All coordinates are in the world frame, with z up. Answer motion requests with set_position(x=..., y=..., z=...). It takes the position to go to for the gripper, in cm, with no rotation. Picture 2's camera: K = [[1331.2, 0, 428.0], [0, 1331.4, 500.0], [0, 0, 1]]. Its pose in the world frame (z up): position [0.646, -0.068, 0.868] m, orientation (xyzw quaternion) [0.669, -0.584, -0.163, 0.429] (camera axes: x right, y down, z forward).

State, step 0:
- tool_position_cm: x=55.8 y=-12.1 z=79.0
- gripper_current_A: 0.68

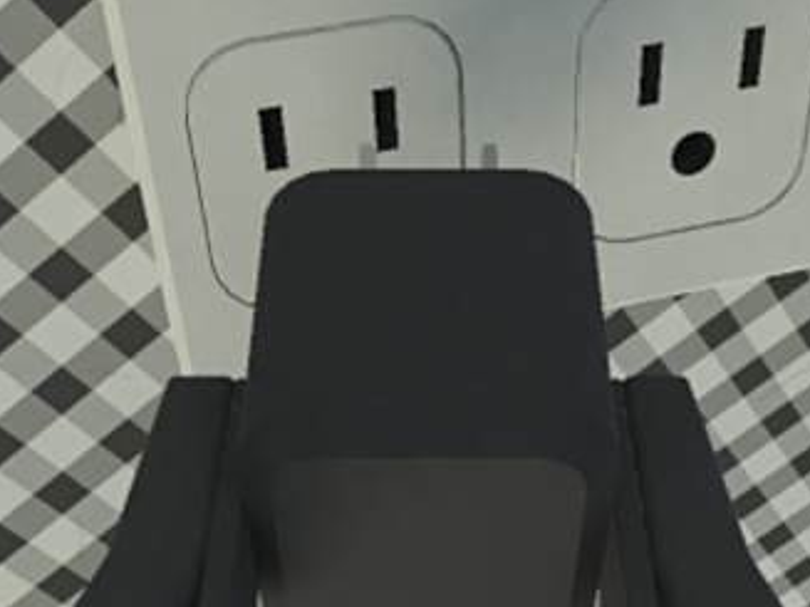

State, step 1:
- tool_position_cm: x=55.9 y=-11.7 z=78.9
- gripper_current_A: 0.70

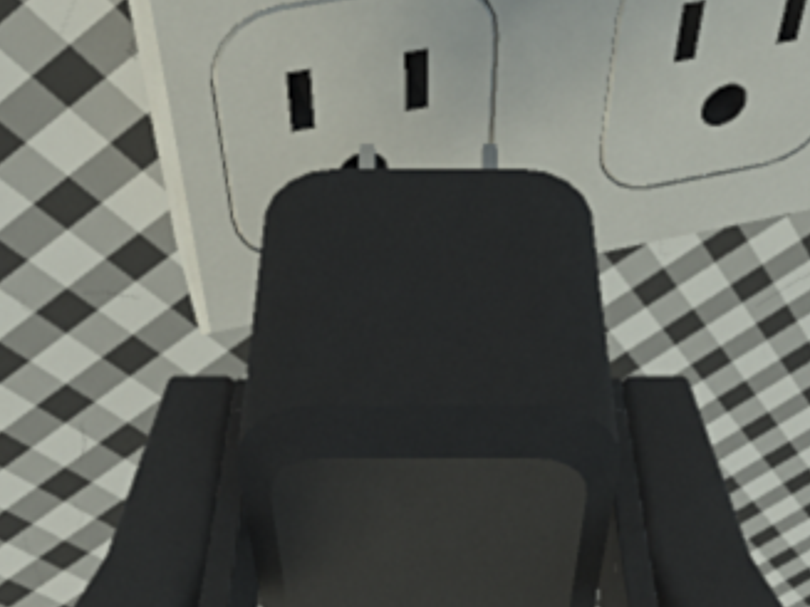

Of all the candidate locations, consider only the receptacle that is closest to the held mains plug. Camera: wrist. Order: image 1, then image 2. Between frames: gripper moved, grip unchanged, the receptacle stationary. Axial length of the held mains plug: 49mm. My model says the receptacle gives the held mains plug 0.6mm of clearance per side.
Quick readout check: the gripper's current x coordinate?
55.9
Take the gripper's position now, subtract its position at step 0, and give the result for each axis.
x=0.1 y=0.4 z=-0.1
